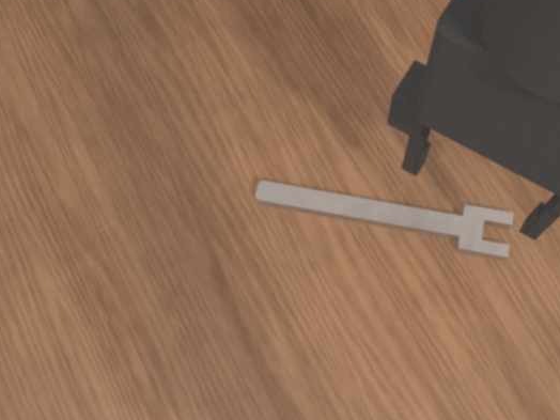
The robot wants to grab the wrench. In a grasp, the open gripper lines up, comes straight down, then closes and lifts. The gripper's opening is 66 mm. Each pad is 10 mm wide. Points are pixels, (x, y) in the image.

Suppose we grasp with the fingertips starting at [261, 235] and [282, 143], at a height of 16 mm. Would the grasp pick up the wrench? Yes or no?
No
